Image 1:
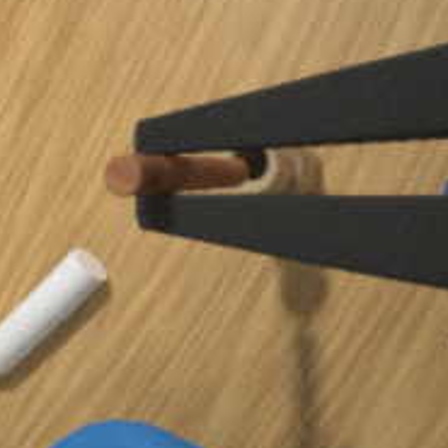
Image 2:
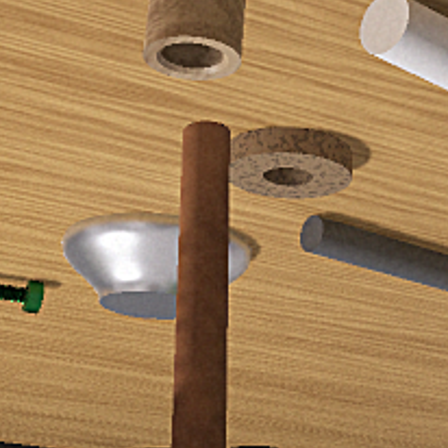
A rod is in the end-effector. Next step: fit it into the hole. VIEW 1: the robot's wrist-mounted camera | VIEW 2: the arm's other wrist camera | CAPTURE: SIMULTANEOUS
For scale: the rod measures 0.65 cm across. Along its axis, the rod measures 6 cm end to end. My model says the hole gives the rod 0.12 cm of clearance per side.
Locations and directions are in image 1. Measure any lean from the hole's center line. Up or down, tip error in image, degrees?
Up 3°
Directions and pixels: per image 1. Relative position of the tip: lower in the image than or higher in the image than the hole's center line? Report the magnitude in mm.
lower, 2.9 mm
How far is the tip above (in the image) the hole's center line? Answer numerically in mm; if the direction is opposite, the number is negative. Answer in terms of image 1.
-2.9
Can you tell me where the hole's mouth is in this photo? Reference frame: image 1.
(249, 162)
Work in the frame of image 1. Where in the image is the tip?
(235, 172)
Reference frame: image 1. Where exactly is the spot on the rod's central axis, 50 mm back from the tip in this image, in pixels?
(147, 174)
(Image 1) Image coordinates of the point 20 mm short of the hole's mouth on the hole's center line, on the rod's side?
(223, 156)
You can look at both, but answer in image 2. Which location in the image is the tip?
(206, 129)
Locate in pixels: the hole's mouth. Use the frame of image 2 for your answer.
(192, 59)
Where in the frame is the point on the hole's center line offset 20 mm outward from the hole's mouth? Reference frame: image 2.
(179, 195)
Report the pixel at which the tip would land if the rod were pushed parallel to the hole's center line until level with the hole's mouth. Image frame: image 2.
(212, 60)
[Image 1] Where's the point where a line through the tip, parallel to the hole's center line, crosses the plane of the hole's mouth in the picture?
(247, 174)
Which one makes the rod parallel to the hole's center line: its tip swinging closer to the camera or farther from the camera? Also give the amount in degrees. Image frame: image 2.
closer, 1 degree
